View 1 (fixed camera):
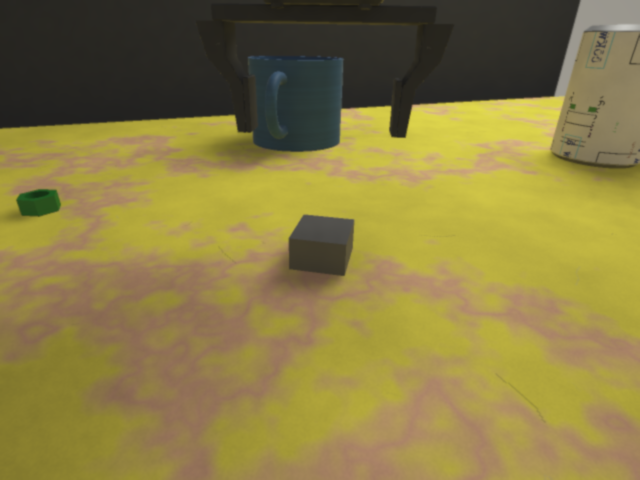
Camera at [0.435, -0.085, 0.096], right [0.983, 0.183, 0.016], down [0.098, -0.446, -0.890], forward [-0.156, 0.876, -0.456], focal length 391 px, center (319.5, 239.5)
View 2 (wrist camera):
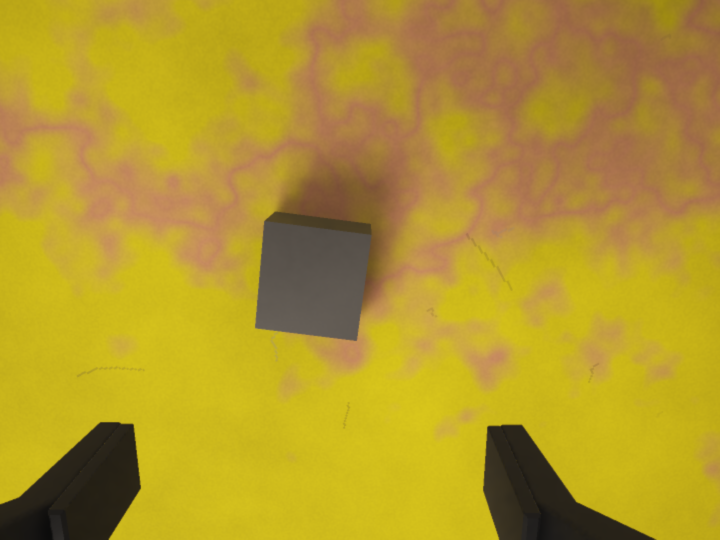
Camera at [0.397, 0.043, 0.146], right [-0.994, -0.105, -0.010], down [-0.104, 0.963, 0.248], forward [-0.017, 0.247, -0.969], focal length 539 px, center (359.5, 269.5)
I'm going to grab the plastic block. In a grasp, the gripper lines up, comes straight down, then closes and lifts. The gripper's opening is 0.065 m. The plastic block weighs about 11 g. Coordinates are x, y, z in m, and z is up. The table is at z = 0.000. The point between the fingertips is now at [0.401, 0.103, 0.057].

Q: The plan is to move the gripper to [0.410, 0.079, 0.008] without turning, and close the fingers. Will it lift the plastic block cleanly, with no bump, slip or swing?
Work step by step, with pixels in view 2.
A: Open fingertips: [178, 266] and [423, 267]
Their height above the table: 0.008 m
Way in: clear.
The fingers overlap it by 0.009 m from their tips.
Width at the pads: 0.026 m
Once gripped, the pads press on it head-on.
Weight: about 11 g
Center of mass: [314, 274], 0.002 m horizontally from the middle of where it's gripped
The pads can hold that.
Answer: Yes

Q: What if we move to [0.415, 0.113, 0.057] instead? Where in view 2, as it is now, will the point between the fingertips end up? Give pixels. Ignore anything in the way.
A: [234, 497]

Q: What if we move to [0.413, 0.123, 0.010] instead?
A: [279, 418]

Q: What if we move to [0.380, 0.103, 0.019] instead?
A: [407, 379]

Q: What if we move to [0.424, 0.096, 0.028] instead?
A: [229, 350]

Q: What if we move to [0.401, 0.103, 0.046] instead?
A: [315, 427]

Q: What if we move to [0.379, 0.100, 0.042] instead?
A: [423, 415]
